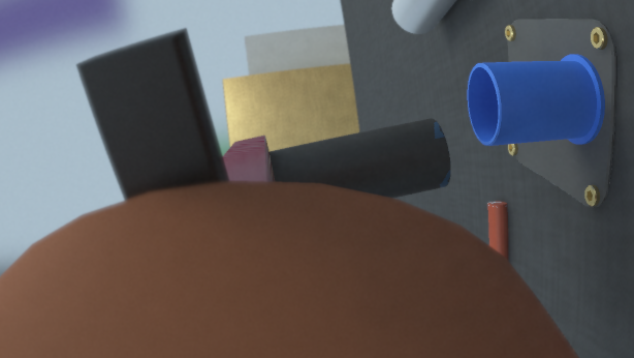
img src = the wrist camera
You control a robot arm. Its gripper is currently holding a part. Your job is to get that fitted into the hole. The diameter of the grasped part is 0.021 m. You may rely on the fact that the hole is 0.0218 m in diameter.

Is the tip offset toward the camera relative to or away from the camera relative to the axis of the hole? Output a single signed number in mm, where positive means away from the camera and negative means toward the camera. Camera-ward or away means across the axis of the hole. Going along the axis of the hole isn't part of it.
7.1
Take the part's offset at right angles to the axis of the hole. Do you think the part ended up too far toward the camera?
No
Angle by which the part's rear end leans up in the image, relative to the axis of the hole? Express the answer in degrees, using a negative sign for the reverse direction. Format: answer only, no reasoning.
-6
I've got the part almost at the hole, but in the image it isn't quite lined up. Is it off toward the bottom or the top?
bottom
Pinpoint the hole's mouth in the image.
(482, 104)
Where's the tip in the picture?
(438, 152)
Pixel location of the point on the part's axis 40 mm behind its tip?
(310, 179)
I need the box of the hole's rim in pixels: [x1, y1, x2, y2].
[468, 67, 498, 141]
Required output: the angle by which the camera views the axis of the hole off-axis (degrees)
66°
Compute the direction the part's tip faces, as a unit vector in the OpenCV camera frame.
[0.97, -0.20, -0.11]
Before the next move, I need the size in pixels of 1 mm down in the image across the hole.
3.4
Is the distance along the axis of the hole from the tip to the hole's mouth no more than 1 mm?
no
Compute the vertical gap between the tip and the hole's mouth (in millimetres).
13.0 mm
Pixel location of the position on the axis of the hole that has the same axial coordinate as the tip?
(441, 107)
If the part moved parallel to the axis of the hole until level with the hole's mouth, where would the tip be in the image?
(477, 148)
